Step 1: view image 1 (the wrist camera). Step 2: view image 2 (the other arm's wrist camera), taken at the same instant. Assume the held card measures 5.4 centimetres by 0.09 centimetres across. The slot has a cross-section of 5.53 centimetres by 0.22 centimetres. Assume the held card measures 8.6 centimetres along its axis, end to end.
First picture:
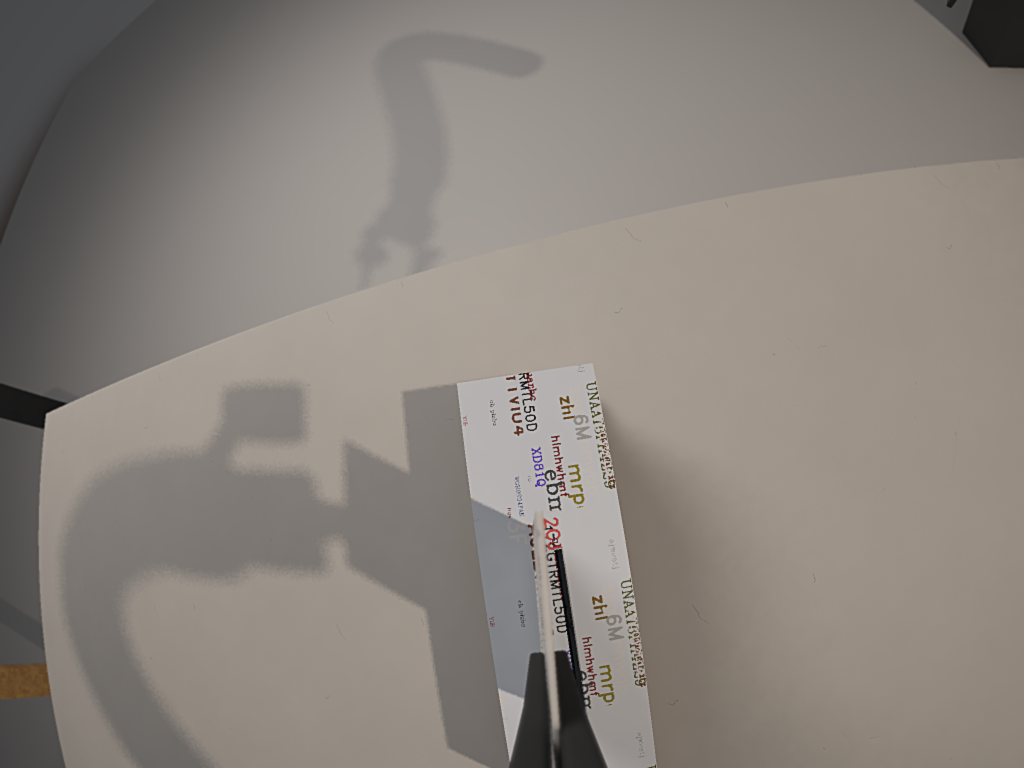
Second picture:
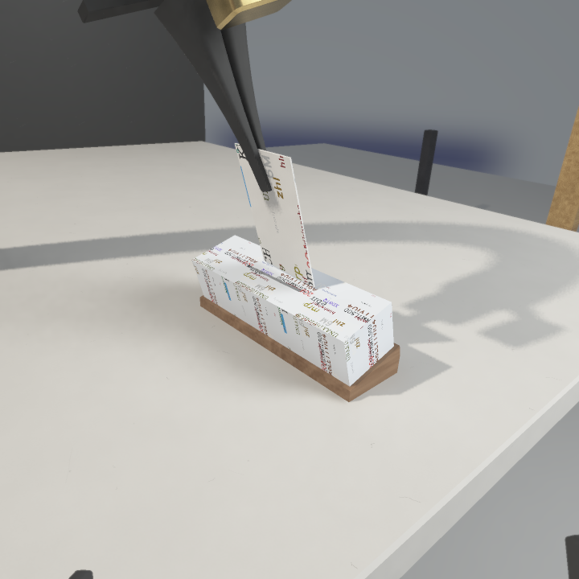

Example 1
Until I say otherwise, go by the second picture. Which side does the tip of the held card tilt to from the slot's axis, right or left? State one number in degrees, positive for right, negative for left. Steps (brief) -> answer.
Tip at (287, 272)
50 mm back along its center line: (273, 206)
If it were straight, that would be at (274, 206)
The difference has a component of 1.0 px left
At about 1.62 px/mm, that's 1.0 / 1.62 = 0.6 mm
Its back end leans asin(0.6 / 50) = 1° that way, so its tip points right
=> 1
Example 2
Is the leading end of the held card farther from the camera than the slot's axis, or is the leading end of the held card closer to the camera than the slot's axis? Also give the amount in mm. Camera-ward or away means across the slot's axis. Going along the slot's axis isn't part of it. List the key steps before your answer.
Tip at (287, 272), slot at (272, 277)
Gap along the axis ≈ 2.0 mm
Pushed straight in, it lands at (288, 275)
Its miss has a component of 1.4 px closer to the camera
Scale that way ≈ 0.81 px/mm
Offset = 1.4 / 0.81 = 1.7 mm
=> Closer, 1.7 mm
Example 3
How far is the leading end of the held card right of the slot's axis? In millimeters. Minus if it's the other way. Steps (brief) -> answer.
Tip at (287, 272), slot at (272, 277)
Gap along the axis ≈ 2.0 mm
Pushed straight in, it lands at (288, 275)
Its miss has a component of 16.0 px right
Scale that way ≈ 1.47 px/mm
Offset = 16.0 / 1.47 = 10.9 mm
=> 10.9
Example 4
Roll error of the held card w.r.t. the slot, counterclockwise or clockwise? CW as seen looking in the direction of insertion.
Clockwise
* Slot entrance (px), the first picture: (572, 641)
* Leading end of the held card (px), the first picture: (541, 621)
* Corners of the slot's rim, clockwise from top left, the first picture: (554, 550), (562, 549), (588, 726), (580, 727)
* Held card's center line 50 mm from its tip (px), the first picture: (546, 658)
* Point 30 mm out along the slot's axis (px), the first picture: (580, 663)
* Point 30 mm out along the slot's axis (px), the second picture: (263, 239)
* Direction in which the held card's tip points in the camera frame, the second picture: [0.18, 0.80, 0.58]
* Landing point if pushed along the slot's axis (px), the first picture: (541, 620)
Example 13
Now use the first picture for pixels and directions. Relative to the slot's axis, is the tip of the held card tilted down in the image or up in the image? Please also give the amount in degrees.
0°
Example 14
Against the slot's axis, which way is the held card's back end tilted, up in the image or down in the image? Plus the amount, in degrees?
0°
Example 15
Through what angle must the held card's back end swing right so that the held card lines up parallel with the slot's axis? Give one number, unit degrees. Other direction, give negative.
-1
